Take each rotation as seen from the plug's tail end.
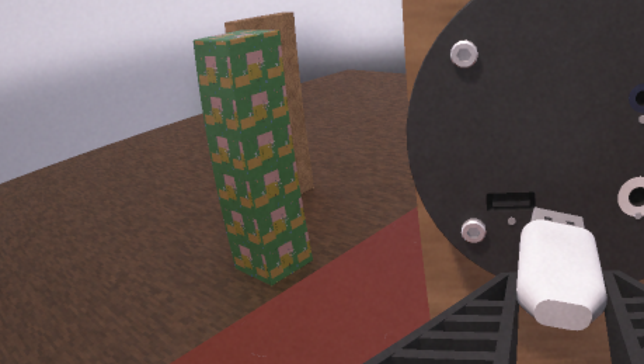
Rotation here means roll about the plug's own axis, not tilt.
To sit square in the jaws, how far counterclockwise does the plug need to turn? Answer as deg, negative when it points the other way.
+14
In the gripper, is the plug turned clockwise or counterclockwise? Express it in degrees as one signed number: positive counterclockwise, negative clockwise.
-14
